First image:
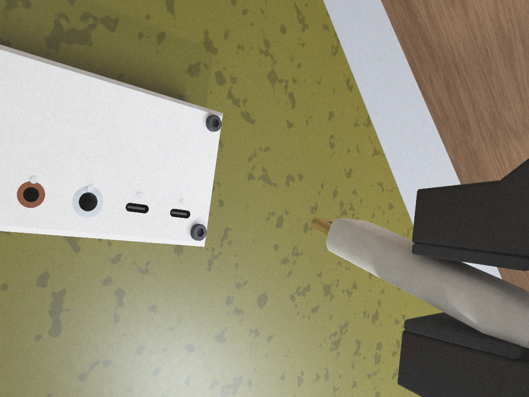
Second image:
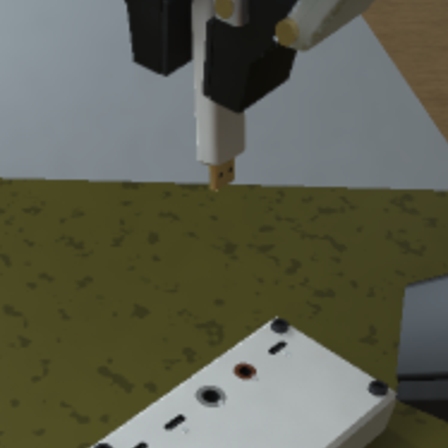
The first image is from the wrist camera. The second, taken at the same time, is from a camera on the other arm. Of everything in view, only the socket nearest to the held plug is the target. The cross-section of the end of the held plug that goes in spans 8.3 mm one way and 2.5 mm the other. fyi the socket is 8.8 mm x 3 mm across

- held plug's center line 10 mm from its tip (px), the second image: [221, 143]
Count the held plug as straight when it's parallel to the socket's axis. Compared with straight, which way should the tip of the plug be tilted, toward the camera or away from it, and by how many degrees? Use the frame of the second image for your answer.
Away from the camera, 9.9°
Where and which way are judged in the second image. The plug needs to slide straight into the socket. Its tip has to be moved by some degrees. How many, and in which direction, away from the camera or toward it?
9.9 degrees, away from the camera.
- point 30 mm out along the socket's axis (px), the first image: [185, 215]
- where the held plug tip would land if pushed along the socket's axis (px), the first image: [133, 200]
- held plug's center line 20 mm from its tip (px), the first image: [399, 259]
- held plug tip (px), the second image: [222, 184]
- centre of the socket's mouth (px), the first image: [137, 208]
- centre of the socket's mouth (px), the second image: [174, 422]
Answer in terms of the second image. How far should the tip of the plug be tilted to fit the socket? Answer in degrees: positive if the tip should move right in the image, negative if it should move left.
-10.2°
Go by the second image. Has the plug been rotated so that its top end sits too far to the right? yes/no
no
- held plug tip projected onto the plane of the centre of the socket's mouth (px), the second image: [184, 424]
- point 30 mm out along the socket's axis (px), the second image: [185, 352]
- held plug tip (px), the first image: [324, 223]
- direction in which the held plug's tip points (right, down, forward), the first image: [-0.59, -0.29, 0.76]
